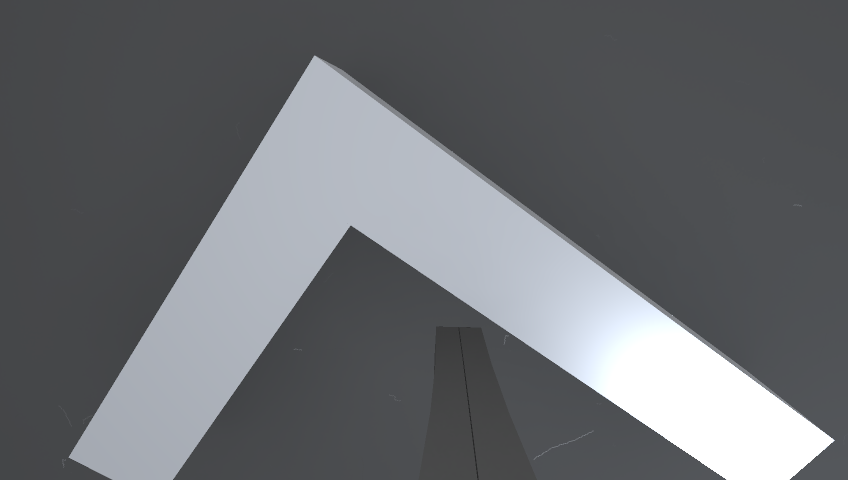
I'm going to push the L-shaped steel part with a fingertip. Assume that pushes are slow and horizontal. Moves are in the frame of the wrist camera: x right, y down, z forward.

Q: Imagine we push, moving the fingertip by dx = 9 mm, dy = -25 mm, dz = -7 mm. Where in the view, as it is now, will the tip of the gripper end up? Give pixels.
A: (500, 232)

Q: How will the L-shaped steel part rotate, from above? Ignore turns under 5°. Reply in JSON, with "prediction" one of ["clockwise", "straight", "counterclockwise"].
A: {"prediction": "counterclockwise"}

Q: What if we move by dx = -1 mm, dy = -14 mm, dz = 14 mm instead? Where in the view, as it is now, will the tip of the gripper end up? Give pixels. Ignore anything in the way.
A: (447, 273)

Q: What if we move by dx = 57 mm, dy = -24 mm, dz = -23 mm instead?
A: (769, 237)

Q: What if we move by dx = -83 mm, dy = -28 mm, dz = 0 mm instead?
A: (109, 220)
